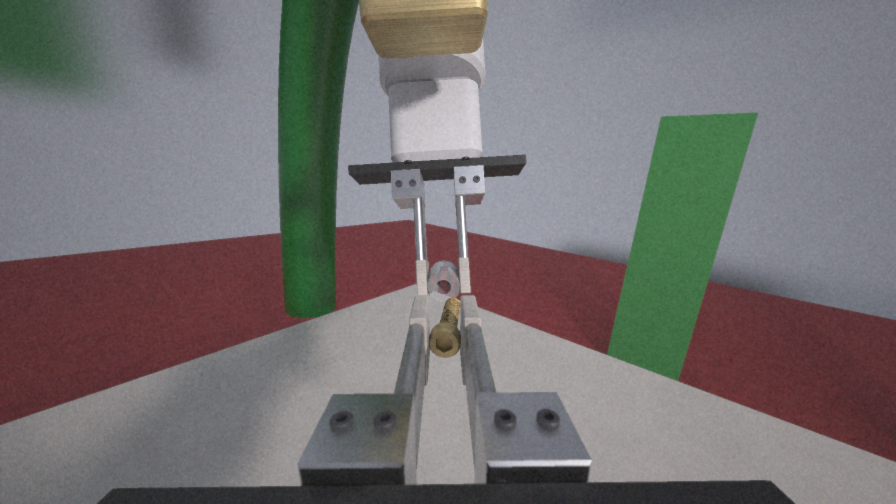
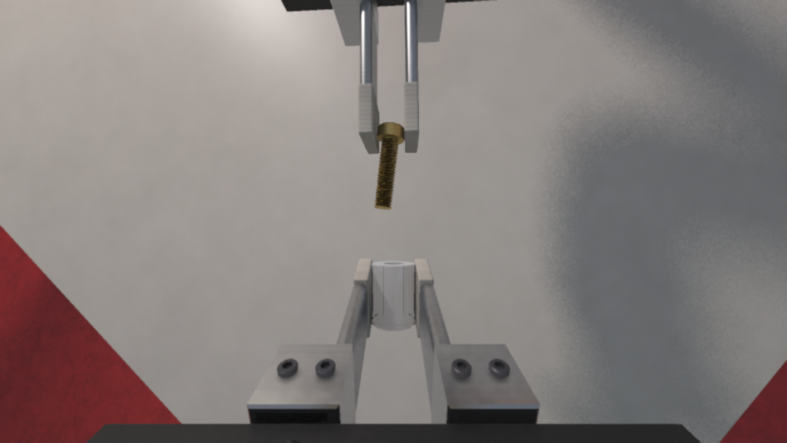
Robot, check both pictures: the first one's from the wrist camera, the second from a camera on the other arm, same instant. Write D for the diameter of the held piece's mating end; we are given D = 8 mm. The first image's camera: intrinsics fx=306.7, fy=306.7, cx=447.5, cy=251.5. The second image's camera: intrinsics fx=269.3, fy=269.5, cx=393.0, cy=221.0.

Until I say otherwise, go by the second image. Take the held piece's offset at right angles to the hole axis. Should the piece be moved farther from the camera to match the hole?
No
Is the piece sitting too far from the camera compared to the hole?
Yes
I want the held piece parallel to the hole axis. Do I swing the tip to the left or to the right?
Right
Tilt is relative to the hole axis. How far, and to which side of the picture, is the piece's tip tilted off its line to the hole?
6° to the left
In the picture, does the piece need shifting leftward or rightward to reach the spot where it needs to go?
It needs shifting rightward.
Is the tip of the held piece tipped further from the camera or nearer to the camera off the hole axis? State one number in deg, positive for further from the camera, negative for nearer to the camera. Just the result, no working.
-1
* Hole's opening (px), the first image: [443, 287]
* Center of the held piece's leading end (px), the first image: [452, 304]
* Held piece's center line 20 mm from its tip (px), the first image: [448, 323]
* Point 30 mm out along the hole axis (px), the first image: [442, 307]
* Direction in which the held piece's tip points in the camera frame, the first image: [0.11, -0.24, 0.97]
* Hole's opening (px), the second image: [393, 263]
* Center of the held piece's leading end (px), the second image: [382, 208]
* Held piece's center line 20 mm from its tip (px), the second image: [387, 164]
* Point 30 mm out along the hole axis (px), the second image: [393, 194]
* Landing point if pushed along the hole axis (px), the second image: [382, 263]
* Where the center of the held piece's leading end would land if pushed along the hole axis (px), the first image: [452, 288]
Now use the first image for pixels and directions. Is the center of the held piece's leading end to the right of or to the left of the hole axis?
Right
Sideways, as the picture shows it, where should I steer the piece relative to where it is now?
Further left
